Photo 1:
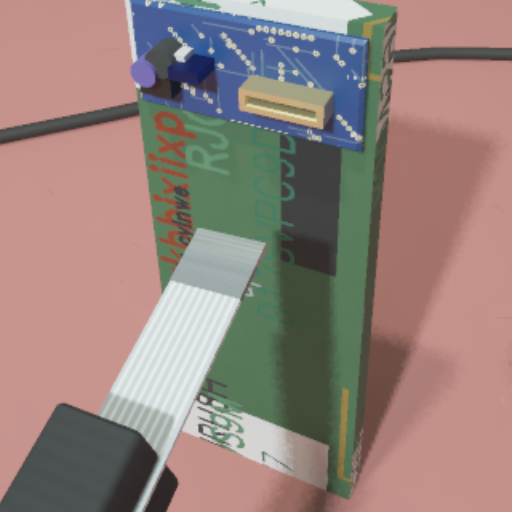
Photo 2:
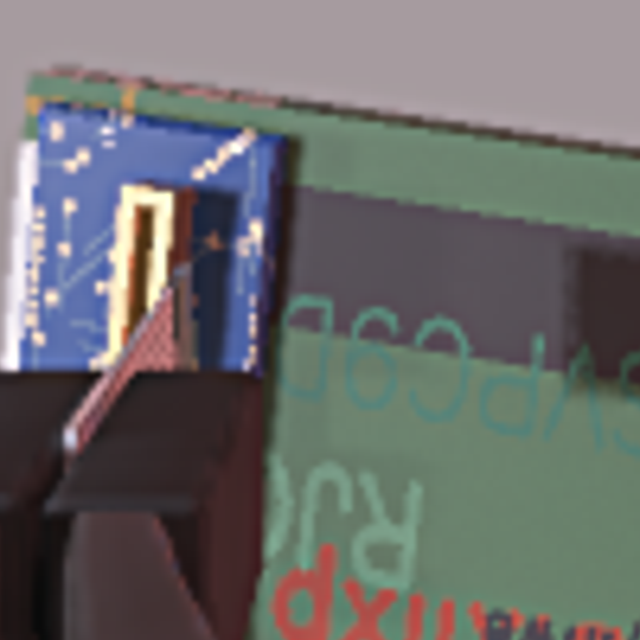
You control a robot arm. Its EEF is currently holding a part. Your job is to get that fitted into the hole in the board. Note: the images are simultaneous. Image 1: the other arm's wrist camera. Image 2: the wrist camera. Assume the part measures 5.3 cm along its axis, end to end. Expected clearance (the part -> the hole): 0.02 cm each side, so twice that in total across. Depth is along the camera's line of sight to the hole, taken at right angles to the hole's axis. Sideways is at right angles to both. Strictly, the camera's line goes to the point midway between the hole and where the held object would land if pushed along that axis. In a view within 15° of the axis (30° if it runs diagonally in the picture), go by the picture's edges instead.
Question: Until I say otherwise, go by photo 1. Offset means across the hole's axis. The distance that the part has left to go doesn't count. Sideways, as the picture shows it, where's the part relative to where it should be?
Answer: Too far right
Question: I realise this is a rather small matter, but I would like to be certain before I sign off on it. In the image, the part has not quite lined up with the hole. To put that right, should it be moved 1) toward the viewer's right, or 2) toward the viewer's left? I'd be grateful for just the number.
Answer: 2
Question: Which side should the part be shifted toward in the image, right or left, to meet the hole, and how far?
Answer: Left, 6.1 mm
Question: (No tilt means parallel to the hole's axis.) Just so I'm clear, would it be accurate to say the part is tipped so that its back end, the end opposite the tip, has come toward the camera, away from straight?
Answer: No
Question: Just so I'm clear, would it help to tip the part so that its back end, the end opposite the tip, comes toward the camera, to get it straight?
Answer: Yes
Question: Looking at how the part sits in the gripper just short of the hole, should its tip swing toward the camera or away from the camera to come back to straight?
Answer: Its tip should swing 13.2° away from the camera.
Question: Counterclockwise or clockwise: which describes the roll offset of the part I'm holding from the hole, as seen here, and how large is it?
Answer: Counterclockwise, 6.4°.
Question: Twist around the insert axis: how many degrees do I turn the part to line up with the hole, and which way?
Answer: 6.4°, clockwise
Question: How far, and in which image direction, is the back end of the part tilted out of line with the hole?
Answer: 7.5° to the right
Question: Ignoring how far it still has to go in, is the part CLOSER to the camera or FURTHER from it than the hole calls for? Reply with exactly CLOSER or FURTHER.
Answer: FURTHER
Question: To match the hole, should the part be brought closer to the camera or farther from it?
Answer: Closer
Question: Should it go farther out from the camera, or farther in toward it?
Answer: Farther in toward the camera, 10.8 mm.
